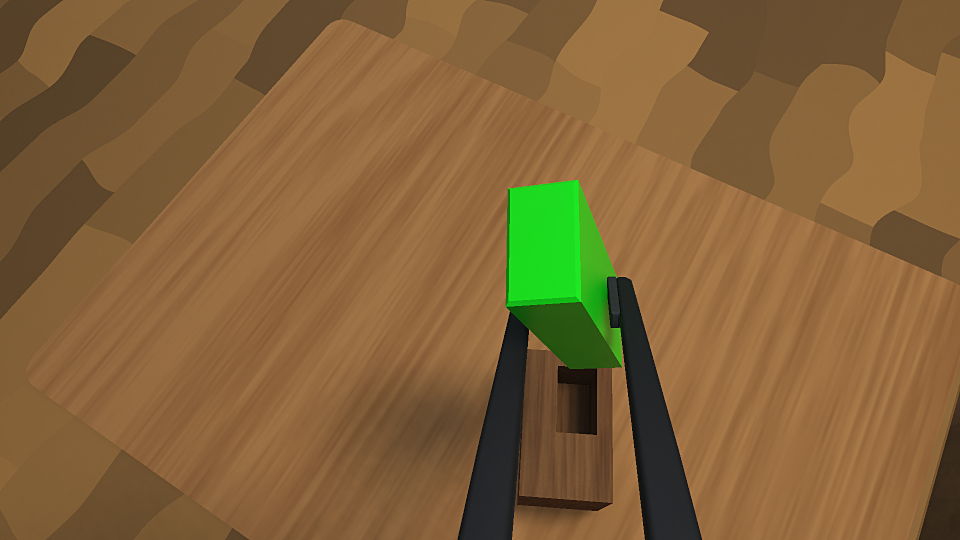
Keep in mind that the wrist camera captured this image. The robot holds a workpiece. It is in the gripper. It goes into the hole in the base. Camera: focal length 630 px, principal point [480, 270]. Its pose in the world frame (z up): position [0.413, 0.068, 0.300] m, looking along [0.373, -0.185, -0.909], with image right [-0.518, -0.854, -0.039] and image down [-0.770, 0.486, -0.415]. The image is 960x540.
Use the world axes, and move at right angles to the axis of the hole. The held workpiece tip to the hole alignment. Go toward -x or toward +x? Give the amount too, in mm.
-x, 5.3 mm
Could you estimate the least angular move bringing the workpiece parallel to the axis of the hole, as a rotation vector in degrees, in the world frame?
[16, -5, 0]
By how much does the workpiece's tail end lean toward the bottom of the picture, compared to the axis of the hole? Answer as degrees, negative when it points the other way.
+4
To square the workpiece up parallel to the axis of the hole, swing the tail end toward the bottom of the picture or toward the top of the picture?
Up
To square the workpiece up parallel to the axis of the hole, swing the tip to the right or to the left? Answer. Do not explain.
Left
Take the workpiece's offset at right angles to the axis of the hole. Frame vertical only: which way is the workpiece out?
Toward the top
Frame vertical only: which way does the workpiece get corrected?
Toward the bottom
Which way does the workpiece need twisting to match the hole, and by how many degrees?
Clockwise, 2°
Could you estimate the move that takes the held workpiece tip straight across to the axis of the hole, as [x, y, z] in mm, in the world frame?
[-5.3, 0.5, 0.0]
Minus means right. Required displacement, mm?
-2.3 mm
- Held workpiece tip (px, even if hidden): [594, 325]
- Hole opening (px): [576, 399]
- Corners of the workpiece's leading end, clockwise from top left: [571, 287], [615, 284], [619, 365], [573, 366]
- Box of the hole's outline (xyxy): [556, 365, 596, 435]
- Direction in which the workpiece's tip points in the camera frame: [0.32, 0.33, 0.89]
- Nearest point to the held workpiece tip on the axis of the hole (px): [603, 339]
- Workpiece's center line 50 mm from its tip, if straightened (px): [621, 255]
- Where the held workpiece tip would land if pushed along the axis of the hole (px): [570, 388]
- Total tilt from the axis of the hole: 17°
